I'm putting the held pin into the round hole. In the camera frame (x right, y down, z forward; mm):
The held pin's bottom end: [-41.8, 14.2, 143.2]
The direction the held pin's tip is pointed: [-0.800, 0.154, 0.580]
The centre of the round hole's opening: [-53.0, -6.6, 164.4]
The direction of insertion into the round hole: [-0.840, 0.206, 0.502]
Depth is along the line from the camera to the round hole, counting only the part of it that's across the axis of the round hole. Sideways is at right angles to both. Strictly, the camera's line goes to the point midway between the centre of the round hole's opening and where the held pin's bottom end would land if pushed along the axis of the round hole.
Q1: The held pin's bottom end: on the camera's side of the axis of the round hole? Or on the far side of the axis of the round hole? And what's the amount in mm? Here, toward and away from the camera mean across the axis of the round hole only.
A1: 16.8 mm to the camera's side
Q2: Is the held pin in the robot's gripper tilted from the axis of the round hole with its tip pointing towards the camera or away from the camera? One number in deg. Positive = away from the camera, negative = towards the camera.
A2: 5
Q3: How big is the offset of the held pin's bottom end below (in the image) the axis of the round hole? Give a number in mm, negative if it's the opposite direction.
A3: 21.7
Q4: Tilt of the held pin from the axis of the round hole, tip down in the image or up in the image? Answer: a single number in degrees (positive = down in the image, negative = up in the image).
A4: -2
